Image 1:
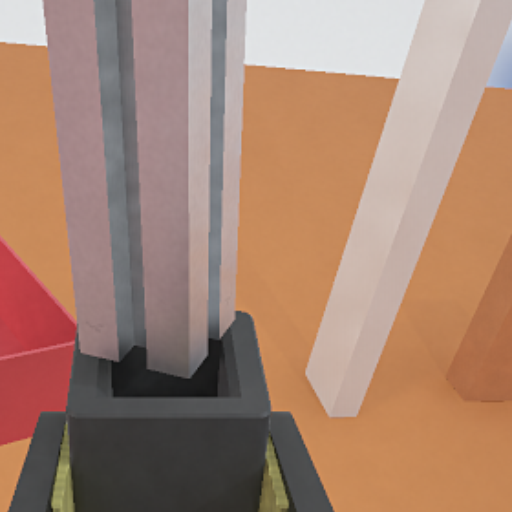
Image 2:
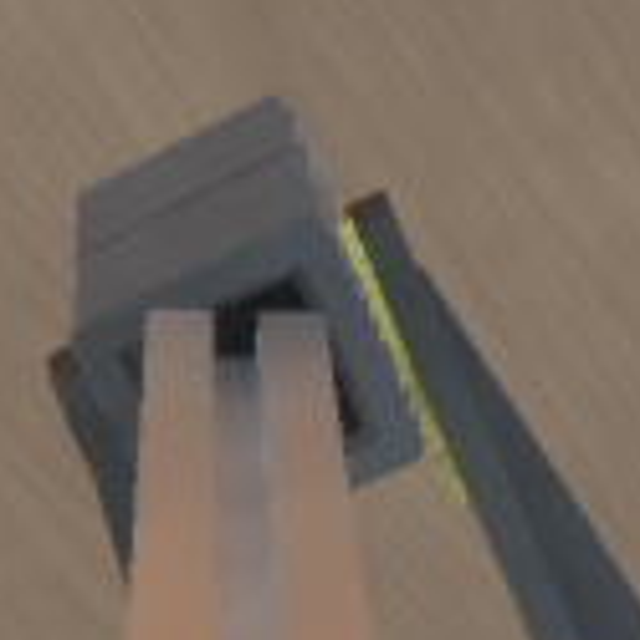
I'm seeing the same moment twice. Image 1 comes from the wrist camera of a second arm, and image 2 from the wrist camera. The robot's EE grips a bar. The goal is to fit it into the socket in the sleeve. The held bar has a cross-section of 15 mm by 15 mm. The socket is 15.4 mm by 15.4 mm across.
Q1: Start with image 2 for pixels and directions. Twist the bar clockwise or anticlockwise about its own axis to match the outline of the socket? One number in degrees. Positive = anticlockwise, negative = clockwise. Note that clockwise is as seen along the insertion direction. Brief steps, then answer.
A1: Across its leading end, its midline runs from (148, 395) to (320, 396)
Matched to the socket, that would run from (157, 431) to (312, 359)
So it's rolled about 26° clockwise
So: 26
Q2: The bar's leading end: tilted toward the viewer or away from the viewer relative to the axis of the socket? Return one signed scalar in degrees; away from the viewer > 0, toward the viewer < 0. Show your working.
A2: If it were straight, the bar would be seen about 19° from end-on
It's seen about 20° from end-on
Its tail end leans 20 - 19 = 1° away from the viewer, so its leading end points toward the viewer
So: -1
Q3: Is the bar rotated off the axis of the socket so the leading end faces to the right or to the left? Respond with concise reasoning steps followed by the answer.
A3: Leading end at (234, 396)
30 mm back along its center line: (239, 534)
If it were straight, that would be at (253, 529)
The difference has a component of 14.7 px to the left
At about 13.17 px/mm, that's 14.7 / 13.17 = 1.1 mm
Its tail end leans asin(1.1 / 30) = 2° that way, so its leading end points to the right
So: Right
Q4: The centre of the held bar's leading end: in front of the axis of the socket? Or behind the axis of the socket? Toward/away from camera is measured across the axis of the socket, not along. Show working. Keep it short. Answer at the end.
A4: Image 2: leading end at (234, 396), socket at (250, 396)
Image 1: leading end at (159, 335), socket at (167, 357)
Let g be the gap along the axis, d the offset away from image 2's camera, and s the offset to the right in image 2
s ≈ -1.4 mm
In image 2 it looks -0.3 mm out along the axis: 0.33 g + 0.94 d + 0.01 s = -0.3
In image 1 it looks 2.8 mm out along the axis: 0.84 g - 0.53 d - 0.14 s = 2.8
Solving: g = 2.4 mm, d = -1.1 mm
So: In front
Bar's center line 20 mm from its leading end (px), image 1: (154, 184)
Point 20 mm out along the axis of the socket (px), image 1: (170, 209)
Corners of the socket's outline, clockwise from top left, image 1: (109, 326), (222, 326), (231, 392), (105, 392)
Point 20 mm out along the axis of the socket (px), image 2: (264, 480)
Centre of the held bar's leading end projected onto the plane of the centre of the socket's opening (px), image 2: (233, 386)
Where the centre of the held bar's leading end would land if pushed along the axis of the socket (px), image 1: (159, 351)
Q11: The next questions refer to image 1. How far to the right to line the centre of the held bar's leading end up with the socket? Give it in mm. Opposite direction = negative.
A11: 1.1
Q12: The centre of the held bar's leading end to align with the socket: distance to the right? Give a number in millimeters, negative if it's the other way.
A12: 1.1
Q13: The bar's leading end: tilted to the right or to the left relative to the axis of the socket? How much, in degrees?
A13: 2° right
